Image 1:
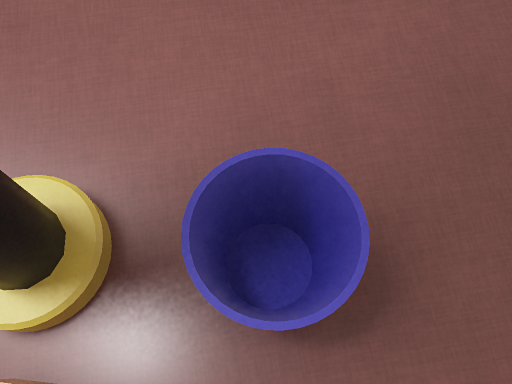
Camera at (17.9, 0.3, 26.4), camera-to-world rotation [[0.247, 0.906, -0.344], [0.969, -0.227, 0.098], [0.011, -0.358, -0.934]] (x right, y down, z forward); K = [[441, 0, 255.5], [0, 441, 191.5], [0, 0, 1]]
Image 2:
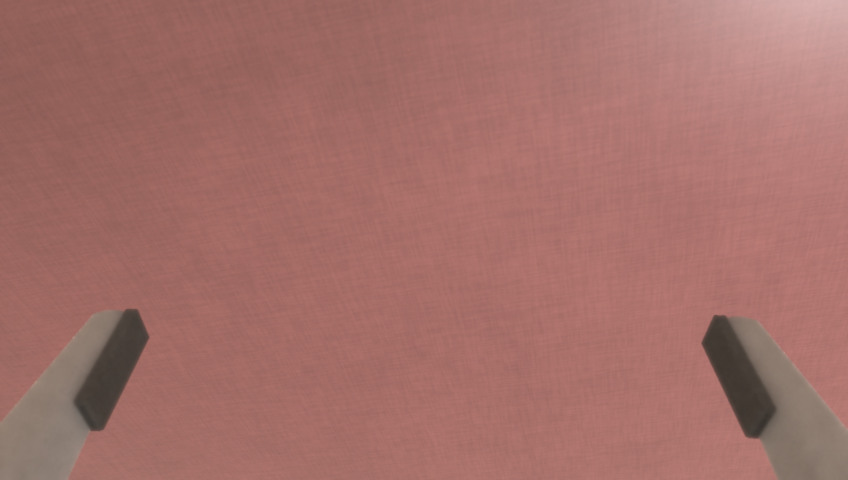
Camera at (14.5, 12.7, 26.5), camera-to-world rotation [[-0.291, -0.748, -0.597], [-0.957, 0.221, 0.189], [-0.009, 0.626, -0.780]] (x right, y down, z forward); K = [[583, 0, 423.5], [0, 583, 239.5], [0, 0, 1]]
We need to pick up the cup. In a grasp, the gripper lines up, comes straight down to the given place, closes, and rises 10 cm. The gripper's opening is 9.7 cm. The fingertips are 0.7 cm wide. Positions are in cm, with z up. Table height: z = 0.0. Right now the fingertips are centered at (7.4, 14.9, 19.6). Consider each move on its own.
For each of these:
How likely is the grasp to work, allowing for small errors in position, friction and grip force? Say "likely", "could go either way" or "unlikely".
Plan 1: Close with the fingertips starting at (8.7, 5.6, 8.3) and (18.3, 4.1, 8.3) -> unlikely
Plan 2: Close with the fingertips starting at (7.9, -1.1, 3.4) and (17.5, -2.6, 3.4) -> unlikely
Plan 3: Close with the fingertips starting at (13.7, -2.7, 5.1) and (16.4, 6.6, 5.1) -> could go either way
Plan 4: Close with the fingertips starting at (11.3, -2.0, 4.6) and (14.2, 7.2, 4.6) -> likely
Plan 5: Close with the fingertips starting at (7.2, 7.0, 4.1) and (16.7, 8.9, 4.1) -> unlikely
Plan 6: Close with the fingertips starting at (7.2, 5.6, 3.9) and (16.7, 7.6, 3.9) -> unlikely
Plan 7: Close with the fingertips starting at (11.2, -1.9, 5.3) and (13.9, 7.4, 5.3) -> likely
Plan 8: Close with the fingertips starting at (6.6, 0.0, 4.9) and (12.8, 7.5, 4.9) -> unlikely
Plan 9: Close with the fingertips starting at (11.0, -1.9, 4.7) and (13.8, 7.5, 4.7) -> likely
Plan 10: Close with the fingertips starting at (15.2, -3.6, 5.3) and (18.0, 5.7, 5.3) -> unlikely
